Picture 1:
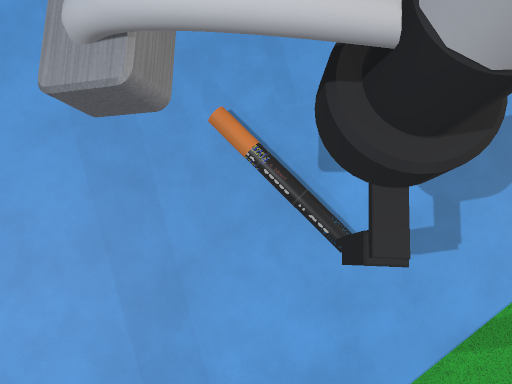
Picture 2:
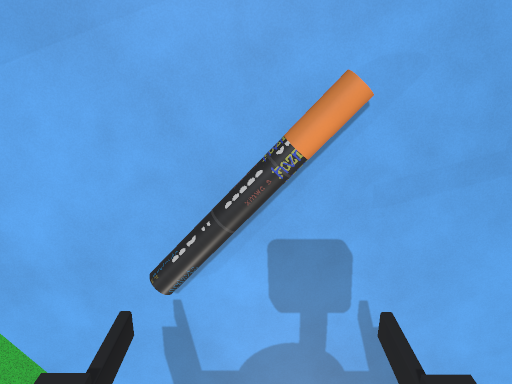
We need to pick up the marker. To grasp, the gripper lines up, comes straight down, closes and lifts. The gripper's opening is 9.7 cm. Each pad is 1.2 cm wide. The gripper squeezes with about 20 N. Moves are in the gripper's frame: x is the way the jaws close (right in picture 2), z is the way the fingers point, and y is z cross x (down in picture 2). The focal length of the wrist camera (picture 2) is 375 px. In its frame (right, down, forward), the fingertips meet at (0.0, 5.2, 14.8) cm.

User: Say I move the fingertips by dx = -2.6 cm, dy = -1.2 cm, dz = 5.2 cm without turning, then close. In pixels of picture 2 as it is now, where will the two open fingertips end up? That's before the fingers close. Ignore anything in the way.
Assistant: (112, 238) and (300, 238)

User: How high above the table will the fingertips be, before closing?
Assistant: 0.5 cm

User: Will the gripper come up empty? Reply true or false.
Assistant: false

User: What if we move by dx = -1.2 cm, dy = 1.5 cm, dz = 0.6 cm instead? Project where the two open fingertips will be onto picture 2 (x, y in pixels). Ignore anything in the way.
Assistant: (112, 343) and (342, 344)

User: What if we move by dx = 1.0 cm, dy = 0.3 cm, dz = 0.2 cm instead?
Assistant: (159, 327) and (400, 328)
